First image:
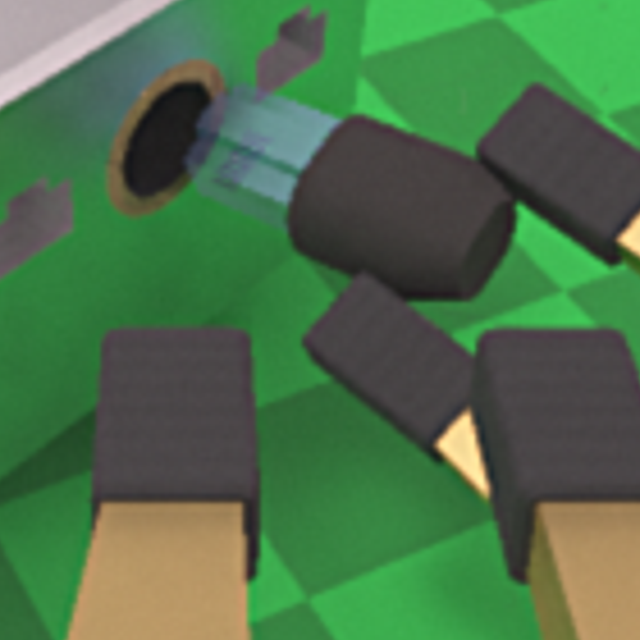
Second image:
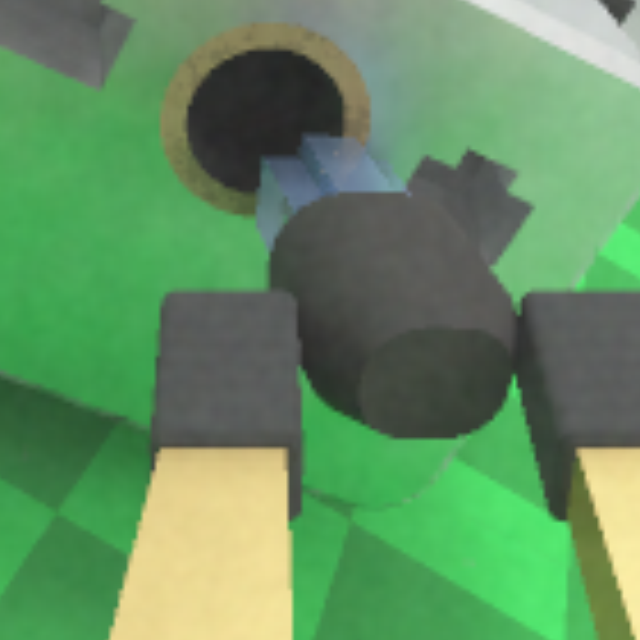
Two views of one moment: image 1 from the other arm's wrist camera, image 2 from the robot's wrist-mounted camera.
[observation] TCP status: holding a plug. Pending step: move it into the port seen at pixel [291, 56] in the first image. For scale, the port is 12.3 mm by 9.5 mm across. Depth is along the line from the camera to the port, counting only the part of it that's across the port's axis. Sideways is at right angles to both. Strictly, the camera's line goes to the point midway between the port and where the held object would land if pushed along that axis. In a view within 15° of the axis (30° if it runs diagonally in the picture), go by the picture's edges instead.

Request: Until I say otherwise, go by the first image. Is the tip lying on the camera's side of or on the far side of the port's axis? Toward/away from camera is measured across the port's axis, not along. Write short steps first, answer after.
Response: The first image: tip at (218, 136), port at (291, 56)
The second image: tip at (320, 191), port at (460, 211)
Let g be the gap along the axis, d the offset away from the first image's camera, and s the offset downward in the first image
s ≈ 11.9 mm
In the first image it looks -2.8 mm out along the axis: 0.87 g + 0.49 d - 0.02 s = -2.8
In the second image it looks -6.8 mm out along the axis: 0.5 g + 0.86 d - 0.12 s = -6.8
Solving: g = 0.9 mm, d = -6.7 mm
Final answer: camera's side
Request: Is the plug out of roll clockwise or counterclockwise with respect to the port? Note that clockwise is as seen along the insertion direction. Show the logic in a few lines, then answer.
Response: Across its tip, its midline runs from (189, 175) to (247, 98)
Matched to the port, that would run from (186, 162) to (249, 111)
So it's rolled about 21° counterclockwise
Final answer: counterclockwise
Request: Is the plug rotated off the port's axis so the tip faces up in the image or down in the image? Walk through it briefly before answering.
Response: Tip at (218, 136)
30 mm back along its center line: (447, 233)
If it were straight, that would be at (432, 265)
The difference has a component of 35.8 px up in the image
At about 9.71 px/mm, that's 35.8 / 9.71 = 3.7 mm
Its rear end leans asin(3.7 / 30) = 7° that way, so its tip points down in the image
Final answer: down
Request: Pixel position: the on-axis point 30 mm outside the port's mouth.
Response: (504, 176)
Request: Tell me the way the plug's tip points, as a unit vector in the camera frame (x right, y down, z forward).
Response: [-0.78, -0.40, 0.48]
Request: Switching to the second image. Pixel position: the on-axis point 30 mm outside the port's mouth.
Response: (539, 391)
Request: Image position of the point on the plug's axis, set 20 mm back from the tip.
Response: (379, 290)
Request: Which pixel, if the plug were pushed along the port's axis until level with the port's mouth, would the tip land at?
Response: (319, 187)
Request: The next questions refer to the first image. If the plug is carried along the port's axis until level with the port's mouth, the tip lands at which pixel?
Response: (212, 133)
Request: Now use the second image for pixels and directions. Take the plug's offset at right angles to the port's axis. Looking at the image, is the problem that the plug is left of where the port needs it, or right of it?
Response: It's left of it.
